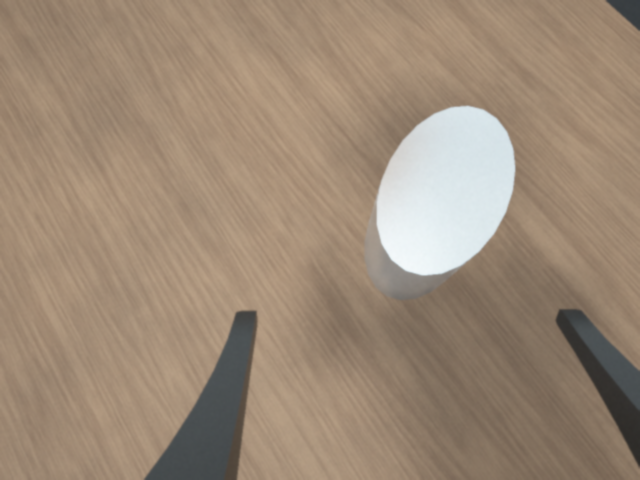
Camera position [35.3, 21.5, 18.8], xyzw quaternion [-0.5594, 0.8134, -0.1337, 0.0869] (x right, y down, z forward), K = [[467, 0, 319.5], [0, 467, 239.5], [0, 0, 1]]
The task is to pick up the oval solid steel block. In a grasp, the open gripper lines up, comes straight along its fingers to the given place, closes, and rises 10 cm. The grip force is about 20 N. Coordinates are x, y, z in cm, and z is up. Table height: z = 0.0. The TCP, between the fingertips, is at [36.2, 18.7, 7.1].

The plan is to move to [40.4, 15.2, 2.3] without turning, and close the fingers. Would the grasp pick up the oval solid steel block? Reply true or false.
true

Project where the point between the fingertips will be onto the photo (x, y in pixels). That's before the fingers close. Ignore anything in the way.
[422, 202]

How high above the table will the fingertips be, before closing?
2.3 cm
